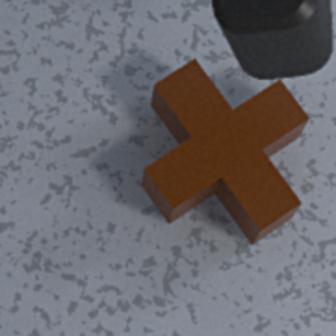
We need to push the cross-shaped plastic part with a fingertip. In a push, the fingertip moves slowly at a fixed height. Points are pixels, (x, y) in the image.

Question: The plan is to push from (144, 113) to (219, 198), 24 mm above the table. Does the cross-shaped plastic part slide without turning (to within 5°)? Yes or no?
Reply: No
